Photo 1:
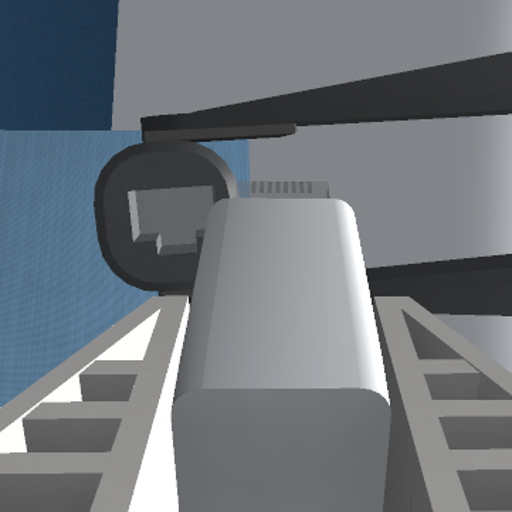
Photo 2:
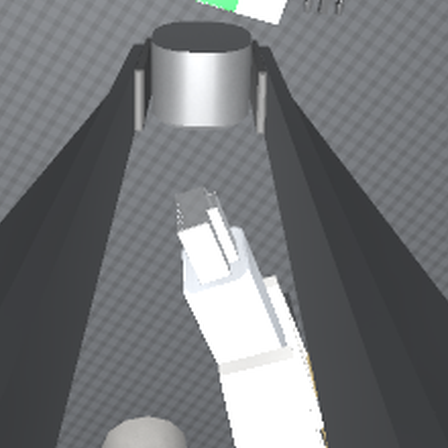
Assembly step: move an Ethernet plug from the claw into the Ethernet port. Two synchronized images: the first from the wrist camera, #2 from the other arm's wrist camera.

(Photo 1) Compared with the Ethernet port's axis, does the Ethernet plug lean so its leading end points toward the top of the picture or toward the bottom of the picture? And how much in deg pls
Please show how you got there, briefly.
Leading end at (281, 204)
30 mm back along its center line: (281, 327)
If it were straight, that would be at (318, 218)
The difference has a component of 111.2 px toward the bottom of the picture
At about 10.5 px/mm, that's 111.2 / 10.5 = 10.6 mm
Its back end leans asin(10.6 / 30) = 21° that way, so its leading end points toward the top of the picture
Answer: 21° up
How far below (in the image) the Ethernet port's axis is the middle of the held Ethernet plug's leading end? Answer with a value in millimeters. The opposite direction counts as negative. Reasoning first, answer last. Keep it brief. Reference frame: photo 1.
Leading end at (281, 204), Ethernet port at (173, 213)
Gap along the axis ≈ 15.0 mm
Pushed straight in, it lands at (270, 200)
Its miss has a component of 12.5 px toward the top of the picture
Scale that way ≈ 6.87 px/mm
Offset = 12.5 / 6.87 = 1.8 mm
Answer: -1.8
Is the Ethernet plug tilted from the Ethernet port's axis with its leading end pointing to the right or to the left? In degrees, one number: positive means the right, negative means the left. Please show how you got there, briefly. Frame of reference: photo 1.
Leading end at (281, 204)
30 mm back along its center line: (281, 327)
If it were straight, that would be at (318, 218)
The difference has a component of 33.8 px to the left
At about 10.49 px/mm, that's 33.8 / 10.49 = 3.2 mm
Its back end leans asin(3.2 / 30) = 6° that way, so its leading end points to the right
Answer: 6
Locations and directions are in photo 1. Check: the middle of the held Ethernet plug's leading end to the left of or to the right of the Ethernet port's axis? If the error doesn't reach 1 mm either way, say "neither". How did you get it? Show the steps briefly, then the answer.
Leading end at (281, 204), Ethernet port at (173, 213)
Gap along the axis ≈ 15.0 mm
Pushed straight in, it lands at (270, 200)
Its miss has a component of 96.9 px to the right
Scale that way ≈ 6.87 px/mm
Offset = 96.9 / 6.87 = 14.1 mm
Answer: right
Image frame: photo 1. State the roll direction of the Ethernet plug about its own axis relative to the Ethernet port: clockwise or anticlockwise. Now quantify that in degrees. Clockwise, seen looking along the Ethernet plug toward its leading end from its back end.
3° clockwise
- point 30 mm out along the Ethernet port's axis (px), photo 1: (167, 228)
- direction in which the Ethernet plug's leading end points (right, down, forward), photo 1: [-0.04, -0.50, 0.86]
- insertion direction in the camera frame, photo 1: [-0.16, -0.16, 0.97]
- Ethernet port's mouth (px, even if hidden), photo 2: (197, 112)
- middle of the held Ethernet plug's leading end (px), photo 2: (191, 207)
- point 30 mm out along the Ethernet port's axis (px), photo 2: (195, 227)
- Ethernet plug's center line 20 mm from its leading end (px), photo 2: (221, 275)
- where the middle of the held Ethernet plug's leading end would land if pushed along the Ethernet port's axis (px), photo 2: (192, 143)
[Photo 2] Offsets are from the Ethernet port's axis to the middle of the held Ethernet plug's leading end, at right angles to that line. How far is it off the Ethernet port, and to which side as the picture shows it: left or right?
1.0 mm to the left
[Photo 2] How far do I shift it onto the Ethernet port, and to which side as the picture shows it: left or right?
1.0 mm to the right
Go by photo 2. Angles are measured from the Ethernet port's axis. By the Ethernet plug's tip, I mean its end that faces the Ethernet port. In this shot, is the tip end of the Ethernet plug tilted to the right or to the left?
It's tilted to the left.
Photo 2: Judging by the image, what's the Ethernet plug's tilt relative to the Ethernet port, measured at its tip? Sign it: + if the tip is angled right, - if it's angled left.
-20°
